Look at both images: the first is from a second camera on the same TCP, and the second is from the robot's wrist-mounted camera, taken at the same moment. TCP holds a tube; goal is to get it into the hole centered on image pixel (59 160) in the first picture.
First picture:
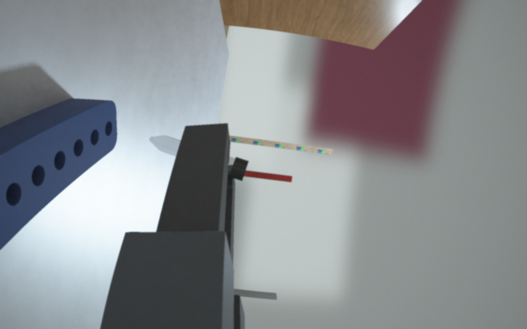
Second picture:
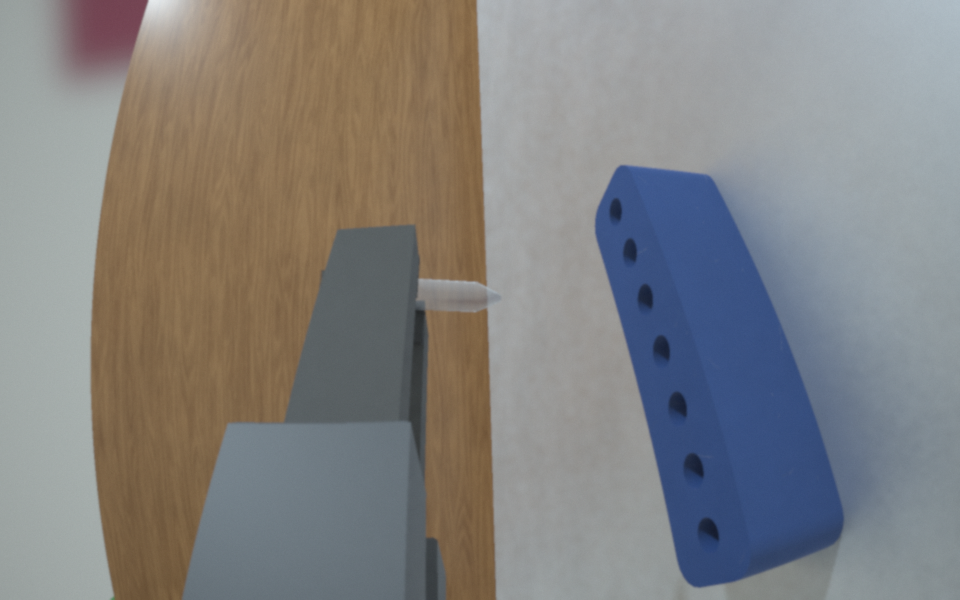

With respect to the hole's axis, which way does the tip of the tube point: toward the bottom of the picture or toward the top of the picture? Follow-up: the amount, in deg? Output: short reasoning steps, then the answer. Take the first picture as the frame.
Tip at [150, 138]
50 mm back along its center line: [243, 170]
If it were straight, that would be at [247, 150]
The difference has a component of 20.3 px toward the bottom of the picture
At about 2.07 px/mm, that's 20.3 / 2.07 = 9.8 mm
Its tail end leans asin(9.8 / 50) = 11° that way, so its tip points toward the top of the picture
Final answer: 11° up

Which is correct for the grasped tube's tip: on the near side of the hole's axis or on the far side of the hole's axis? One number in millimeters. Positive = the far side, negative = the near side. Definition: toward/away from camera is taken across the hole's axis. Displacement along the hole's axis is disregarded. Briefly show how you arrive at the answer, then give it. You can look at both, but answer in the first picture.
The first picture: tip at [150, 138], hole at [59, 160]
The second picture: tip at [499, 298], hole at [661, 351]
Let g be the gap along the axis, d the offset away from the first picture's camera, and s the offset downward in the first picture
s ≈ -16.7 mm
In the first picture it looks 43.4 mm out along the axis: 0.78 g + 0.62 d + 0.04 s = 43.4
In the second picture it looks -17.5 mm across the axis (down is positive): -1.0 d - 0.03 s = -17.5
Solving: g = 42.2 mm, d = 18.0 mm
Final answer: 18.0

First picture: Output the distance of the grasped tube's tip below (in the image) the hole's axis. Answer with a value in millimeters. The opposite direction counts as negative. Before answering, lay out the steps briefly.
Tip at [150, 138], hole at [59, 160]
Gap along the axis ≈ 42.1 mm
Pushed straight in, it lands at [83, 131]
Its miss has a component of 32.1 px toward the top of the picture
Scale that way ≈ 1.92 px/mm
Offset = 32.1 / 1.92 = 16.7 mm
Final answer: -16.7

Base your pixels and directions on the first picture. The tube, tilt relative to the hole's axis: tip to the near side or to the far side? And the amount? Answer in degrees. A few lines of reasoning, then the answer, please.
If it were straight, the tube would be seen about 69° from end-on
It's seen about 70° from end-on
Its tail end leans 70 - 69 = 1° to the far side, so its tip points to the near side
Final answer: 1° to the near side
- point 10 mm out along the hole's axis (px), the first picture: [74, 162]
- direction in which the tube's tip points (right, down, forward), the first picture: [-0.95, -0.32, -0.05]
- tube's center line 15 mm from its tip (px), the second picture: [450, 295]
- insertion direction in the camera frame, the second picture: [0.98, -0.01, 0.19]
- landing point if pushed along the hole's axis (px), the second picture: [630, 297]

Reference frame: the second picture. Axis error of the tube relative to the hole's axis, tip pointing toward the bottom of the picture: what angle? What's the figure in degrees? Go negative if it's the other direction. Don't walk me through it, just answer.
2

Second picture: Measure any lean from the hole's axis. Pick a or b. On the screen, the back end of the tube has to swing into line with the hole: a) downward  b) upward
a

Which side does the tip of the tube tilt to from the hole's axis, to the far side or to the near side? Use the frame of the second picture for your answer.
far side

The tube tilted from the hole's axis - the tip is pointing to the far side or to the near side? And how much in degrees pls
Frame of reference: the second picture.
11° to the far side
